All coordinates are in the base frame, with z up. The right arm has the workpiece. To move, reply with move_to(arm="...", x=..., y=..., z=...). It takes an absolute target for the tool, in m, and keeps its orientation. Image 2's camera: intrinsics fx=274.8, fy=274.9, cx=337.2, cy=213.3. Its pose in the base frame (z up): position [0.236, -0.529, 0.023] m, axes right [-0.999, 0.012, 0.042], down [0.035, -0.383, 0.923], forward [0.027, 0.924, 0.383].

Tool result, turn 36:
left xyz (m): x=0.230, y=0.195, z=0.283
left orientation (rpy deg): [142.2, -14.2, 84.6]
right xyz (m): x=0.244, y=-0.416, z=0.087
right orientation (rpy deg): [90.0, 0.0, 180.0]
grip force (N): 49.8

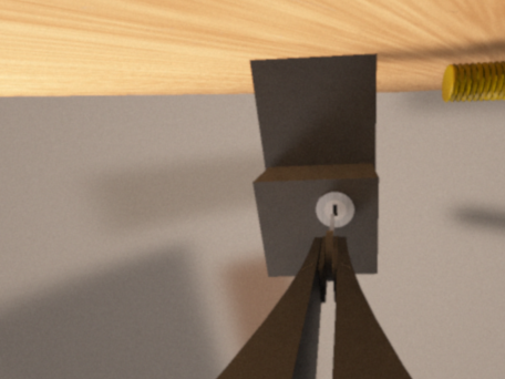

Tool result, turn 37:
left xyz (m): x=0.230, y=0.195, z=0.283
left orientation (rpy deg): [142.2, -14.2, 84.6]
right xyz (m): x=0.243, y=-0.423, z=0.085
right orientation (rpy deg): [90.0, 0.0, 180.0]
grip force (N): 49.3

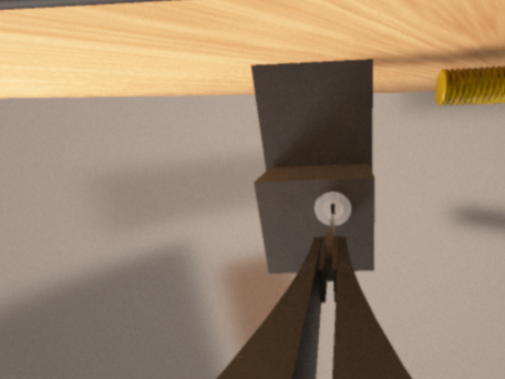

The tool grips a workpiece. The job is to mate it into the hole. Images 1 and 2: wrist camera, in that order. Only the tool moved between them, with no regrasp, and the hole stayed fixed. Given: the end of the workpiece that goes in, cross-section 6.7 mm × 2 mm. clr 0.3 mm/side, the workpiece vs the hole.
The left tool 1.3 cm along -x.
move_to(arm="left", x=0.217, y=0.195, z=0.283)
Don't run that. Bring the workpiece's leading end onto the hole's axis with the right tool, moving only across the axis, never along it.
move_to(arm="right", x=0.243, y=-0.423, z=0.083)
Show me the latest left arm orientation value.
[142.2, -14.2, 84.6]
